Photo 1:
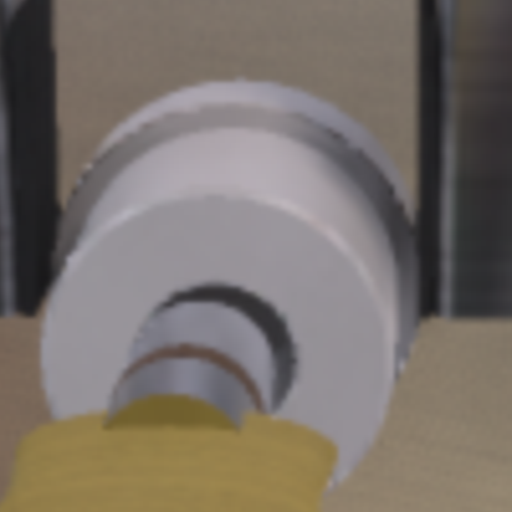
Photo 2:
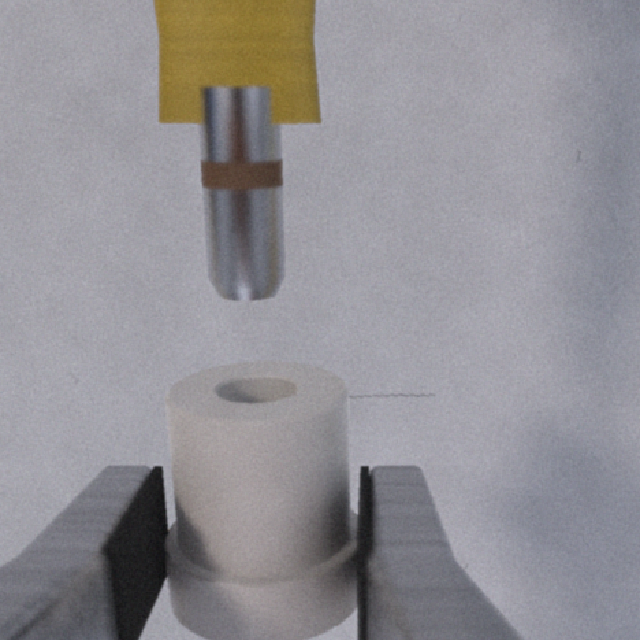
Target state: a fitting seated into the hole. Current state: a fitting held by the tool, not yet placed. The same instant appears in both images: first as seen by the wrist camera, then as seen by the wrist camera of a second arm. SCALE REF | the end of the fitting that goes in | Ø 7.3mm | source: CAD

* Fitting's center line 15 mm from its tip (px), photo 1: x=178, y=449
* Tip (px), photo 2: x=247, y=294
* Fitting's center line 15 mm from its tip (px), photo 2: x=240, y=130
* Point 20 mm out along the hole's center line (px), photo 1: x=189, y=471
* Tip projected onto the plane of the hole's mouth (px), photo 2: x=253, y=397
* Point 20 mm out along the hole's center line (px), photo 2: x=247, y=189

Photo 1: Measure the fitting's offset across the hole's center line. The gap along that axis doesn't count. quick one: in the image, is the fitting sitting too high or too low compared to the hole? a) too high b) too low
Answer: a

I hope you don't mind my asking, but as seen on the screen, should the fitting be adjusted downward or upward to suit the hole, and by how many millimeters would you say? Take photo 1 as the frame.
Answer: Downward, 3 mm
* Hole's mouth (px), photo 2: x=257, y=388
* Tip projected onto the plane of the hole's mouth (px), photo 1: x=217, y=312

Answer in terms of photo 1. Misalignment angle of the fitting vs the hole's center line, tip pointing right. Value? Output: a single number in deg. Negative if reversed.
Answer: 1
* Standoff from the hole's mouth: 1.1 cm

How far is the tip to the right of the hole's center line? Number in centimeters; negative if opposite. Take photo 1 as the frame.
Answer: 0.0
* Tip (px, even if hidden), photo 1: x=203, y=364
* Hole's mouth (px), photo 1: x=217, y=362

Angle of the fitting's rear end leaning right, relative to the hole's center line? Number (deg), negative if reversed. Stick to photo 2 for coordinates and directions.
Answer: 1
